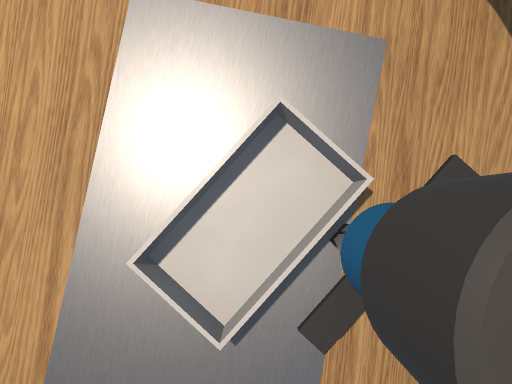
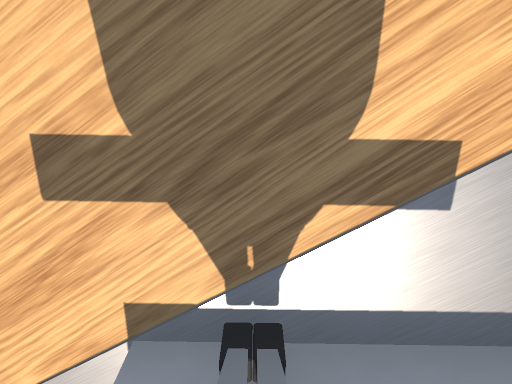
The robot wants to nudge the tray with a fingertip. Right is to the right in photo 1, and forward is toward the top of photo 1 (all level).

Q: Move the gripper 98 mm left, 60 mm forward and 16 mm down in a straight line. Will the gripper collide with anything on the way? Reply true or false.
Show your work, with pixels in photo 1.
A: Path of the gripper's tip: [340, 235] to [230, 168]
Height above the table: 14 mm to -2 mm
After 10 mm, a finger hits the tray at [330, 227].
Answer: true
